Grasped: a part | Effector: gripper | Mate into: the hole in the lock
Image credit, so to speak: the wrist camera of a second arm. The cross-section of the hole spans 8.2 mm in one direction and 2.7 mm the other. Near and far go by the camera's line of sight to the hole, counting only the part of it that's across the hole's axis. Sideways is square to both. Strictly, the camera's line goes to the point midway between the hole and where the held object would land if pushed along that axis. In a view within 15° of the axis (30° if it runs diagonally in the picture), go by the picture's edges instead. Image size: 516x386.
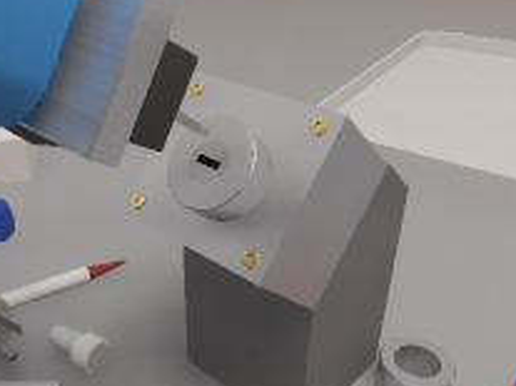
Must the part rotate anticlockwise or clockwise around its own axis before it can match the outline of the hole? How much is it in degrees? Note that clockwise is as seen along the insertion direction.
Unclear from this view: probably between 24° clockwise and 4° anticlockwise. I'd look again from closer, or from another side.
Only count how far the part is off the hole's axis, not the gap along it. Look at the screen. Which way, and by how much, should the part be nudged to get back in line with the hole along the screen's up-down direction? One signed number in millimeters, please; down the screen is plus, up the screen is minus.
+5.9 mm
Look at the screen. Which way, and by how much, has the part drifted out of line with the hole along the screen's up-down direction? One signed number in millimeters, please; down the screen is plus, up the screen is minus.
-5.9 mm
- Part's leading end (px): (207, 134)
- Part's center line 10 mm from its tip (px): (187, 121)
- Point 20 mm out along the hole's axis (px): (170, 135)
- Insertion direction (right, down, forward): [0.58, 0.29, 0.76]
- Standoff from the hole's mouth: 0.65 cm
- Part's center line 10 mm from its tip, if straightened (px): (188, 120)
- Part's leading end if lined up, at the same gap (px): (197, 153)
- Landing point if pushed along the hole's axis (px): (218, 143)
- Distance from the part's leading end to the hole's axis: 0.60 cm
